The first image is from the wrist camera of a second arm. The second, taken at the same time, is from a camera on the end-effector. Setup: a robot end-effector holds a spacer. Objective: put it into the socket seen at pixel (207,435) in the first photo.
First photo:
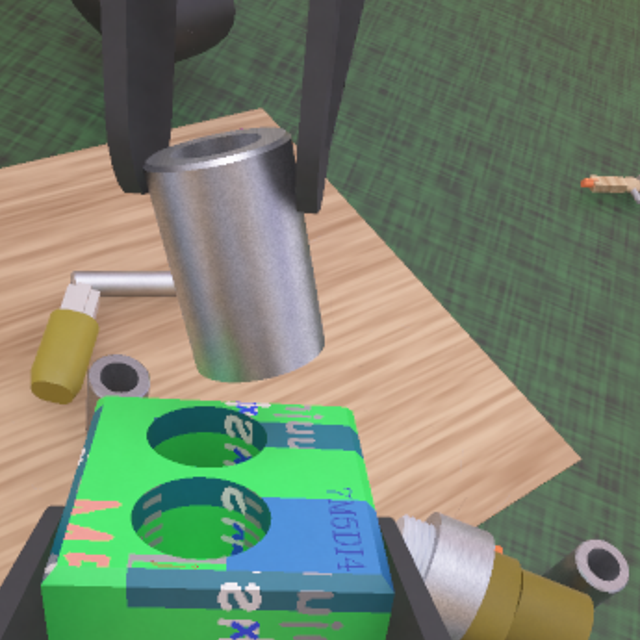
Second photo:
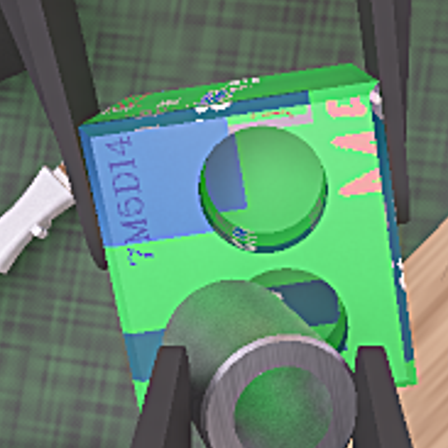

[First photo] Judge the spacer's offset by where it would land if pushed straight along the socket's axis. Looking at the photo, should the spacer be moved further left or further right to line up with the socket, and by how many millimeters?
Further left, 8 mm
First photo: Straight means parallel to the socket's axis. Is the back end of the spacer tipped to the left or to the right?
left
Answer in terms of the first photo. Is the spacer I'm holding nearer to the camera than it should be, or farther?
It's nearer than it should be.
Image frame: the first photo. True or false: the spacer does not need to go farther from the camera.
False
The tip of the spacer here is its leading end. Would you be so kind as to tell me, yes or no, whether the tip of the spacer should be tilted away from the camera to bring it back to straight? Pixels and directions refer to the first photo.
Yes
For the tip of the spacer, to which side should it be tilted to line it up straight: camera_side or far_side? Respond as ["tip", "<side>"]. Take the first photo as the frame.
["tip", "far_side"]
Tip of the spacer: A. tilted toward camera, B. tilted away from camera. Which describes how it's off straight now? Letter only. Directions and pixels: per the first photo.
A
